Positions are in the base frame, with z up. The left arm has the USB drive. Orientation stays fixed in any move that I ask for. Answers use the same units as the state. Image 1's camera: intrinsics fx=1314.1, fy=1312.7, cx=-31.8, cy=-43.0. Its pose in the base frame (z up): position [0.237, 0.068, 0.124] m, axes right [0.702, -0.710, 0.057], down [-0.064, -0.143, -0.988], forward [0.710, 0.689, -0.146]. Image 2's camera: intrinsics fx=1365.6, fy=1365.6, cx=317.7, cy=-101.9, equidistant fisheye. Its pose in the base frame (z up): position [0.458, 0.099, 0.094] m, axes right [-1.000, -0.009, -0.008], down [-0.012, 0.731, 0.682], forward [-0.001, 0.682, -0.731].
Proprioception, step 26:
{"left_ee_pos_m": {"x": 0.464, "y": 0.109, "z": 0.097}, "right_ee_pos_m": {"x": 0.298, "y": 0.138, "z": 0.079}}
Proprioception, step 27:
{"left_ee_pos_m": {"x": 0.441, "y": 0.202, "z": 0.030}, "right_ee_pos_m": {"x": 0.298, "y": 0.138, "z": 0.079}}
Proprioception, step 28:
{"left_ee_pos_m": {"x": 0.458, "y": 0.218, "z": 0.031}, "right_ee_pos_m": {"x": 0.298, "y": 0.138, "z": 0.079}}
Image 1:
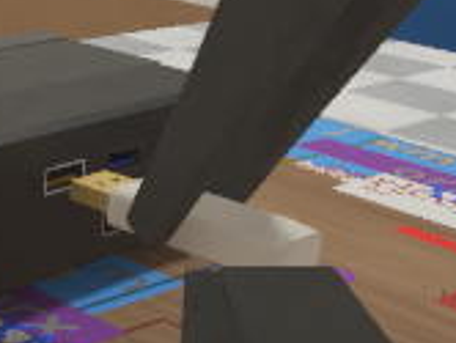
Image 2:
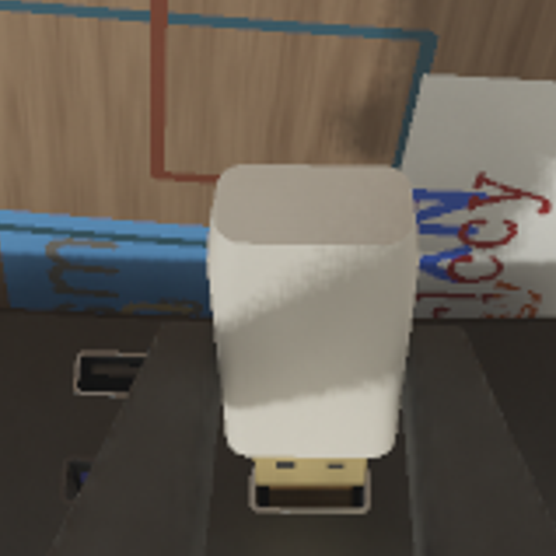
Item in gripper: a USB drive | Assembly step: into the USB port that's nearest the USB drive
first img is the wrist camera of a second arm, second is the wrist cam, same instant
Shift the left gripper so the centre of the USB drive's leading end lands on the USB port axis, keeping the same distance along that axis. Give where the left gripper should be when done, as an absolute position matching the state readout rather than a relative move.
{"x": 0.458, "y": 0.218, "z": 0.031}
